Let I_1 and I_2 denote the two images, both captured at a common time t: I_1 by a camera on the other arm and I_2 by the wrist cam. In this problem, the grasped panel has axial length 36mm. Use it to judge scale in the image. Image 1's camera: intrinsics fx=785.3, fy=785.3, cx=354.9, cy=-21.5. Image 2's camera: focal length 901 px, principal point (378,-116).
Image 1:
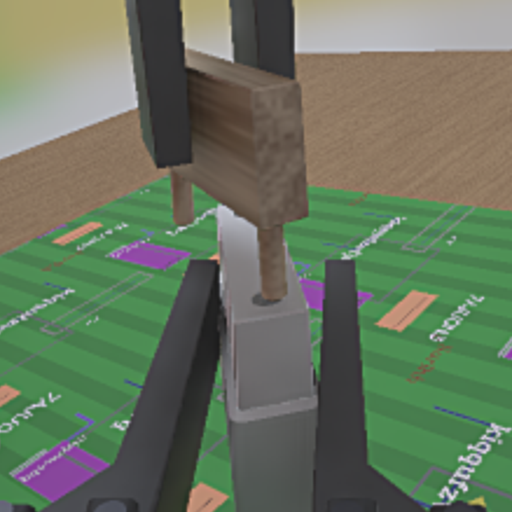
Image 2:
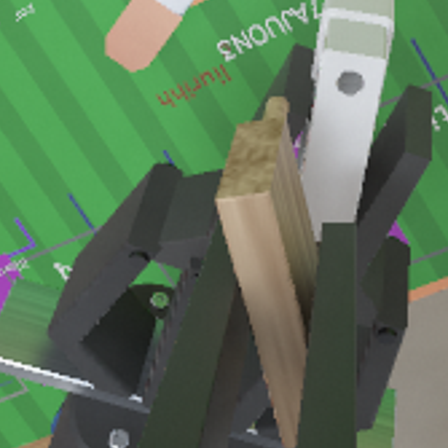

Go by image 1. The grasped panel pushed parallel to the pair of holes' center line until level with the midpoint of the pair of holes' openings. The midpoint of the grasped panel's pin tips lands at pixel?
(225,264)
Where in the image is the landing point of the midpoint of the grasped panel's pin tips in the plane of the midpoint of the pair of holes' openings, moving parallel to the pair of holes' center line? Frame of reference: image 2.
(300,186)
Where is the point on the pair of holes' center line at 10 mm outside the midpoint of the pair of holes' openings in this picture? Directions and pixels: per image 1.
(251,198)
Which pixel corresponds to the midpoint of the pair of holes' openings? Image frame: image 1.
(255,249)
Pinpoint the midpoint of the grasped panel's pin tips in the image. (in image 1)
(224,256)
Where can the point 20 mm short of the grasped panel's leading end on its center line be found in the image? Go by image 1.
(216,150)
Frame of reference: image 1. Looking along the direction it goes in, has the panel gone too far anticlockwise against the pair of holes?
Yes
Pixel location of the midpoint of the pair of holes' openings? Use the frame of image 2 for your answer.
(333,170)
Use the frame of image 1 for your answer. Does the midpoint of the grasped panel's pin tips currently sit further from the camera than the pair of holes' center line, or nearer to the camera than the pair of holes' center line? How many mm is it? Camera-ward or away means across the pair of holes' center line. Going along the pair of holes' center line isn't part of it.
5.1 mm nearer
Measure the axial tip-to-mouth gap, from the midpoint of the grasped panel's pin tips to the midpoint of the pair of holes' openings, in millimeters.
1.6
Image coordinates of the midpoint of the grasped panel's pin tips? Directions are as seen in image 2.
(299,191)
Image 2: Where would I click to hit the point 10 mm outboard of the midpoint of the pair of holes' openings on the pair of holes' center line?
(330,202)
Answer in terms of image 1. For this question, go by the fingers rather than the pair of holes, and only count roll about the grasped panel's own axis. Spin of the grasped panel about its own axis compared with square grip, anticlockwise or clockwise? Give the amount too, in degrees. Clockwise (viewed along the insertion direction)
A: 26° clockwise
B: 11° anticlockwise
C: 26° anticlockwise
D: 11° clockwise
B
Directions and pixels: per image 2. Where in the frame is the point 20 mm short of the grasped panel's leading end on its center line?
(288,260)
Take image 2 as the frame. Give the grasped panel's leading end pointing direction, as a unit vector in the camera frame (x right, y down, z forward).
[0.02, -0.30, 0.95]
